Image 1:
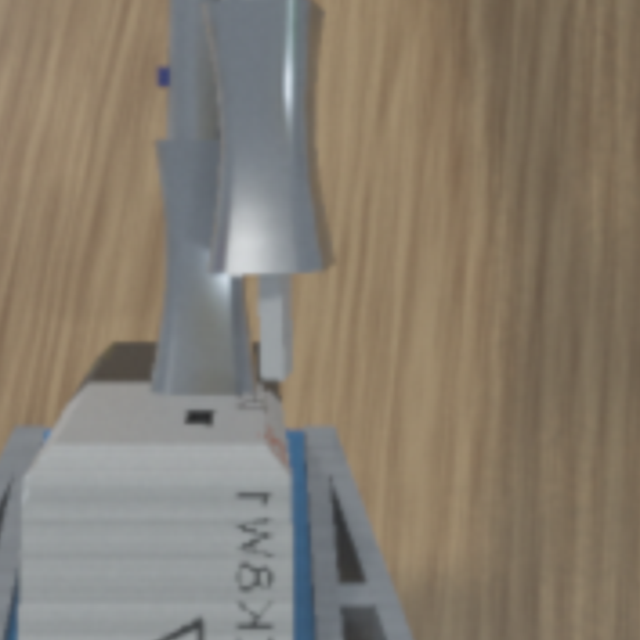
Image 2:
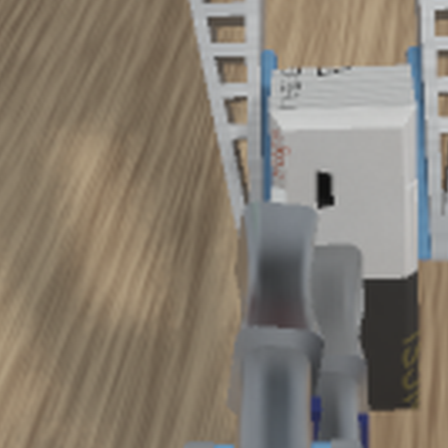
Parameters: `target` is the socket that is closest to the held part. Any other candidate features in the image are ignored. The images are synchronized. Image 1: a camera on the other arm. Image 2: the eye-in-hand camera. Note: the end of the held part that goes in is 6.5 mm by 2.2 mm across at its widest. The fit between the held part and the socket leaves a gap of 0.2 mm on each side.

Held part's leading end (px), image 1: (277, 375)
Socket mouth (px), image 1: (199, 417)
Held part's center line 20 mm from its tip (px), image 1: (270, 160)
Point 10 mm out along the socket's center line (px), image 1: (200, 306)
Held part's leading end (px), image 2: (276, 203)
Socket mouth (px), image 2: (324, 190)
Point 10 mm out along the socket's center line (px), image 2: (324, 227)
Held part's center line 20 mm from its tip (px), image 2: (275, 292)
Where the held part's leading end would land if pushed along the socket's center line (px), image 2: (277, 189)
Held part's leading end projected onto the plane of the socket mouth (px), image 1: (277, 417)
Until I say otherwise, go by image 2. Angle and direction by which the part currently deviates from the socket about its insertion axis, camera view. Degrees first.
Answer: 10° clockwise
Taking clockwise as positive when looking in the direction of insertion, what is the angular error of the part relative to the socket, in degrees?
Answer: 10°
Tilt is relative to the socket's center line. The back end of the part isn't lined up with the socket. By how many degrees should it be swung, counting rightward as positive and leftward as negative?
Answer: -2°
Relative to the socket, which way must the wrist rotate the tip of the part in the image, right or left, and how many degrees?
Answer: Right, 2 degrees
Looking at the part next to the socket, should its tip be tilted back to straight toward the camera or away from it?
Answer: Its tip should be tilted back away from the camera.
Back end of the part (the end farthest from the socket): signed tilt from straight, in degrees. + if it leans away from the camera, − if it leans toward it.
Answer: 3°
